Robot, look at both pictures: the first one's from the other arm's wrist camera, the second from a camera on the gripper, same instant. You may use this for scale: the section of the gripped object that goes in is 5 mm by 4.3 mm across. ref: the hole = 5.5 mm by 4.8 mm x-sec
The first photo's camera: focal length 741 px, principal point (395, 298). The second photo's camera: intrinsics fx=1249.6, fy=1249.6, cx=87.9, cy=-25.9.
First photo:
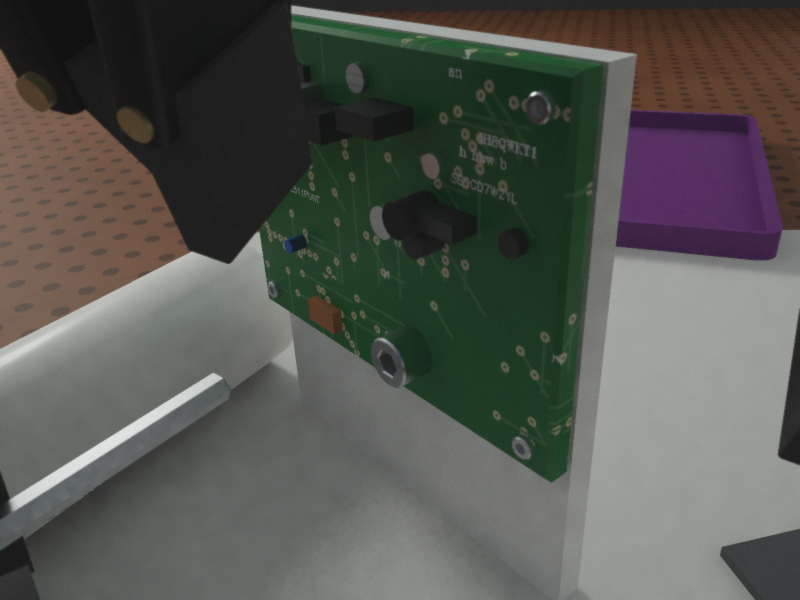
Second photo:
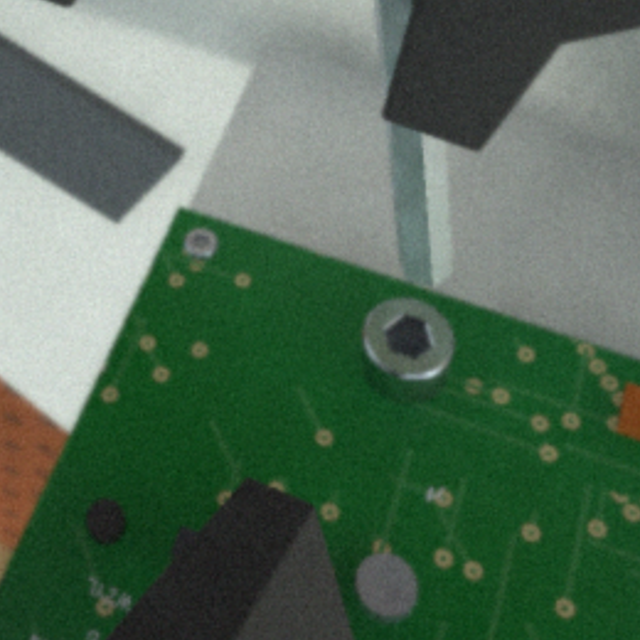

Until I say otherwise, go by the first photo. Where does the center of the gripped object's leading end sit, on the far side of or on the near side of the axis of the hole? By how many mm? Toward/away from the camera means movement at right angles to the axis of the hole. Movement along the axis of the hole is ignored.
5.2 mm to the near side
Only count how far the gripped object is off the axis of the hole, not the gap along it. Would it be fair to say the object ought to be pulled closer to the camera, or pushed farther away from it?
pushed
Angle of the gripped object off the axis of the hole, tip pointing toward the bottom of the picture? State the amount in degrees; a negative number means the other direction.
-8
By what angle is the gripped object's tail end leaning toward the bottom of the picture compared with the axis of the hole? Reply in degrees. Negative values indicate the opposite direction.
8
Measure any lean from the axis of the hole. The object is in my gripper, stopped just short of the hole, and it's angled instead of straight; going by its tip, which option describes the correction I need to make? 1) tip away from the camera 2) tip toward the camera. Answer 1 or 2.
2
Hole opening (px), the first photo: (386, 363)
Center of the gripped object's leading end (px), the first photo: (222, 385)
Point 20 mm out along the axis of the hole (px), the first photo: (300, 408)
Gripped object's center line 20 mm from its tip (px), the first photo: (113, 455)
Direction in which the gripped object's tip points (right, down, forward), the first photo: [0.65, -0.44, 0.62]
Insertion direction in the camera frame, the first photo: [0.76, -0.34, 0.55]
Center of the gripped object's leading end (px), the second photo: (425, 267)
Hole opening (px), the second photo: (408, 336)
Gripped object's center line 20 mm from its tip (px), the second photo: (414, 122)
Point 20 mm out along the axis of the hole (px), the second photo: (424, 245)
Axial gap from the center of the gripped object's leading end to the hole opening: 32.8 mm
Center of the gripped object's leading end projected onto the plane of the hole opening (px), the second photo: (398, 420)
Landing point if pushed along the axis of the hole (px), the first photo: (378, 313)
